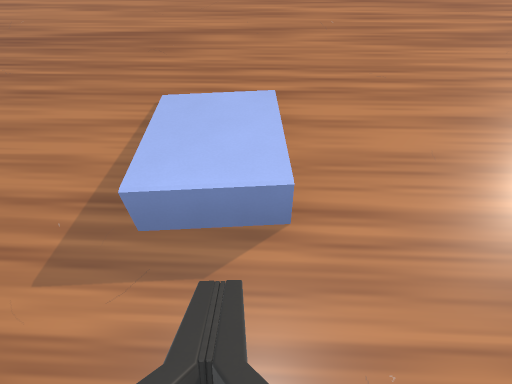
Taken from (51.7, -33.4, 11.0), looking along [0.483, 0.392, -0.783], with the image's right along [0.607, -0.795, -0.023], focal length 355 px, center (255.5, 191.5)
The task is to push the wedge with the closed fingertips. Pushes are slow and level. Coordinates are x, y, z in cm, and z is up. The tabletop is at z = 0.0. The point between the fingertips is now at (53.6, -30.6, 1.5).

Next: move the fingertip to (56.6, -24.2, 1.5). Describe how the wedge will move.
It slides, and turns clockwise by about 35° (seen from above).

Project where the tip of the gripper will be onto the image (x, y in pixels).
(145, 153)

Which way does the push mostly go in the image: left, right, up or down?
up

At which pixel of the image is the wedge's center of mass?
(214, 156)

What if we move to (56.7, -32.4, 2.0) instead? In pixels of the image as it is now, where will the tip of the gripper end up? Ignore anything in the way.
(345, 261)

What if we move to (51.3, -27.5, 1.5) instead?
(80, 318)

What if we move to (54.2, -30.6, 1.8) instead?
(235, 295)

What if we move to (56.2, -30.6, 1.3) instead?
(277, 254)
